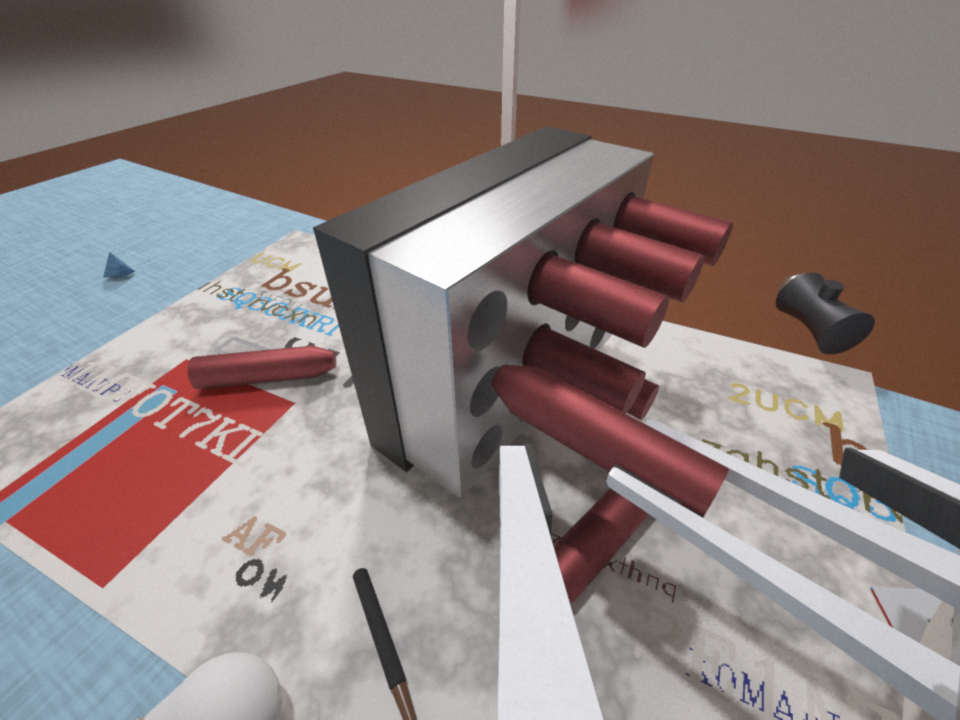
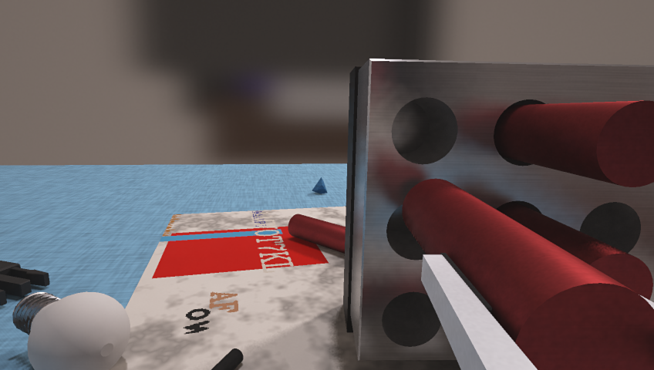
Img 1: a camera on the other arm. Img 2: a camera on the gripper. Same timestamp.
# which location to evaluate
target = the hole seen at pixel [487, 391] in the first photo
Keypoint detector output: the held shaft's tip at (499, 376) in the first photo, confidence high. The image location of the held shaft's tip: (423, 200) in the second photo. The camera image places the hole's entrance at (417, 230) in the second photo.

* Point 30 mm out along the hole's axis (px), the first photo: (551, 428)
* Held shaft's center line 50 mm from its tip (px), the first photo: (622, 445)
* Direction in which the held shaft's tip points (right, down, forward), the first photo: [-0.77, -0.43, 0.46]
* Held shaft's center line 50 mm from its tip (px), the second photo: (488, 260)
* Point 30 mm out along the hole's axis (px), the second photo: (445, 263)
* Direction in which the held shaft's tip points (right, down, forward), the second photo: [-0.01, -0.21, 0.98]
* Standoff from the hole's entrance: 6.2 mm
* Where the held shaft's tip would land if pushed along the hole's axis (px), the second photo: (418, 196)
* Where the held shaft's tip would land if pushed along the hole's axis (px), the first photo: (487, 369)
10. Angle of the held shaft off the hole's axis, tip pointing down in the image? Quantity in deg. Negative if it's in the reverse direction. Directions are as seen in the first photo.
-1.0
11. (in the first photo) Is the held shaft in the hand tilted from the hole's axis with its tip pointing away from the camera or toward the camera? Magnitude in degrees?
Toward, 0.4°
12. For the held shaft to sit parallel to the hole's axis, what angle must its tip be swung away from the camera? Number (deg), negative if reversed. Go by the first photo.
0.4
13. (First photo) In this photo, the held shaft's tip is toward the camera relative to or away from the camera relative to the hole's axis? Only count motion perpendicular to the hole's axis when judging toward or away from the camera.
Toward
